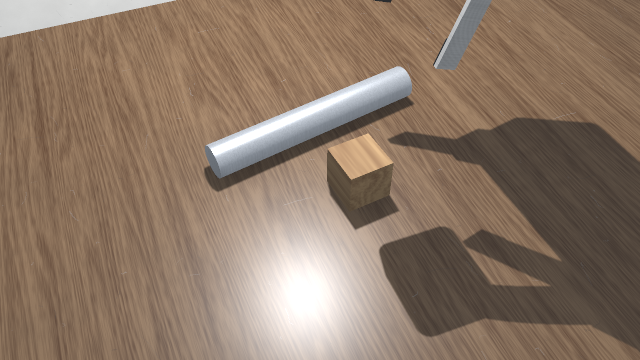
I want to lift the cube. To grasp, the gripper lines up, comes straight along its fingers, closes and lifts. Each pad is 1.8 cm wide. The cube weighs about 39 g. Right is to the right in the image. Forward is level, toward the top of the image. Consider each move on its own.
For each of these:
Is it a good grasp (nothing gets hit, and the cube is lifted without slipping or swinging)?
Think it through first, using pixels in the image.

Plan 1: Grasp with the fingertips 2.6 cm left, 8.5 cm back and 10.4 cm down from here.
Open fingertips: (350, 162) and (403, 244)
Their height above the table: 2.0 cm
Way in: a finger hits the cube at (367, 139).
Answer: No.

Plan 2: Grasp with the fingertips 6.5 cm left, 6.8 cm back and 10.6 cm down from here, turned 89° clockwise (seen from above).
Open fingertips: (273, 204) and (378, 169)
Their height above the table: 1.8 cm
Way in: a finger hits the cube at (389, 164).
Answer: No.

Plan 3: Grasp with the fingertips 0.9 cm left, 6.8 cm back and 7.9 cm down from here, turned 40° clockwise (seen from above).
Open fingertips: (384, 207) and (407, 125)
Their height above the table: 4.5 cm
Way in: clear.
Between the pads: nothing. They close 0.6 cm short of it.
Answer: No.

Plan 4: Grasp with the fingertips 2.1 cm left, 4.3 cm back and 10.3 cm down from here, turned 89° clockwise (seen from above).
Open fingertips: (327, 179) and (426, 147)
Their height above the table: 2.1 cm
Way in: clear.
The fingers overlap it by 2.4 cm from their tips.
Width at the pads: 3.9 cm
Once gripped, the pads press on it head-on.
Weight: about 39 g
Center of mass: (358, 172)
The pads can hold that.
Answer: Yes.

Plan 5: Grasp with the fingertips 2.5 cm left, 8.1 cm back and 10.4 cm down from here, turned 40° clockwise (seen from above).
Open fingertips: (363, 242) and (388, 156)
Their height above the table: 2.0 cm
Way in: clear.
The fingers overlap it by 2.1 cm from their tips.
They meet a corner or a slope.
That's too steep for friction to hold.
Answer: No.

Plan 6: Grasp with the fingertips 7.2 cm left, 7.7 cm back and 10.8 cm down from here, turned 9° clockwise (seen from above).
Open fingertips: (306, 156) and (334, 240)
Their height above the table: 1.6 cm
Way in: clear.
The fingers overlap it by 2.9 cm from their tips.
They meet a corner or a slope.
That's too steep for friction to hold.
Answer: No.

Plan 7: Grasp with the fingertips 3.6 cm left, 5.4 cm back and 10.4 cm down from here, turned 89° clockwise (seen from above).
Open fingertips: (309, 189) and (410, 155)
Their height above the table: 2.0 cm
Way in: clear.
The fingers overlap it by 2.4 cm from their tips.
Width at the pads: 4.1 cm
Once gripped, the pads press on it head-on.
Weight: about 39 g
Center of mass: (358, 172)
The pads can hold that.
Answer: Yes.

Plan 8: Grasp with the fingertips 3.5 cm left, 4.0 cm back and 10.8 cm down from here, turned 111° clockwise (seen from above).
Open fingertips: (306, 166) and (415, 162)
Their height above the table: 1.6 cm
Way in: clear.
The fingers overlap it by 2.9 cm from their tips.
Width at the pads: 4.8 cm
Once gripped, the pads press on it about 10° from head-on.
Weight: about 39 g
Center of mass: (358, 172)
The pads can hold that.
Answer: Yes.
